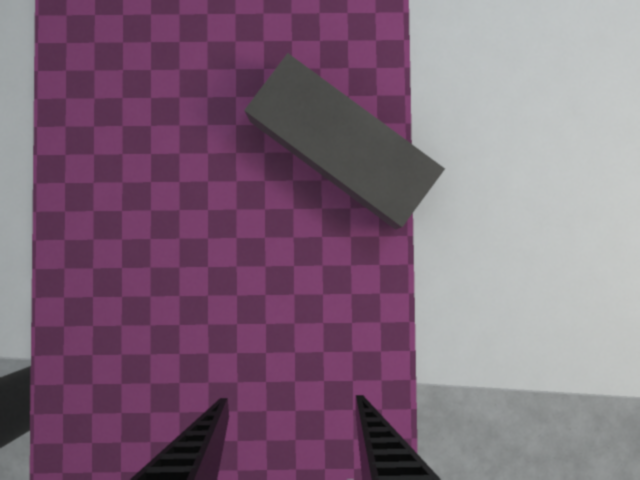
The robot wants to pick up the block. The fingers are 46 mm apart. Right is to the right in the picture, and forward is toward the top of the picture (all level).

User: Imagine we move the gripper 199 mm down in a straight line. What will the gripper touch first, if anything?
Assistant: Nothing
